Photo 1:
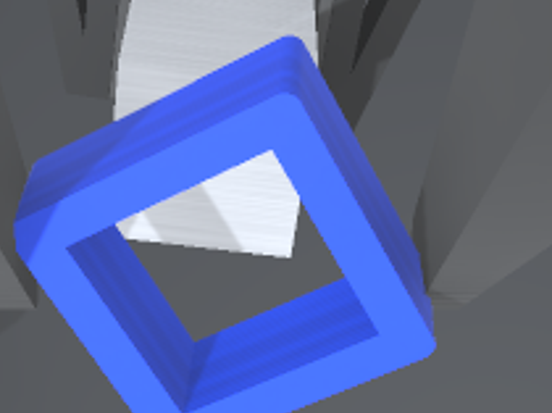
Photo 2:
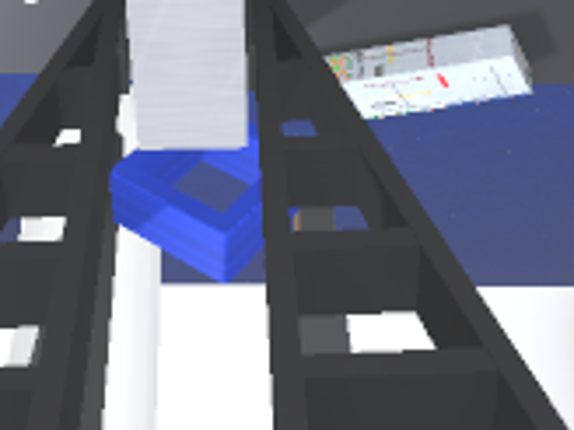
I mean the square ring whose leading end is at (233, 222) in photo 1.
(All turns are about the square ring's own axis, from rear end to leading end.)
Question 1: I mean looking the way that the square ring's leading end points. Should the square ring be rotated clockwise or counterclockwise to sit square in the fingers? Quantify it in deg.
29.3° clockwise

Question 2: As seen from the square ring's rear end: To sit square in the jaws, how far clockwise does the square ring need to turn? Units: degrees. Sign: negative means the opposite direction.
29.3

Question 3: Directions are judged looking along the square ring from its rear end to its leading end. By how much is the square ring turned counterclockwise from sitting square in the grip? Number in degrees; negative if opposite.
29.3

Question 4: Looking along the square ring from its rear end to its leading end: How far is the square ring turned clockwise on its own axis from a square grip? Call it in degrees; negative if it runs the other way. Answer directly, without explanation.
-29.3
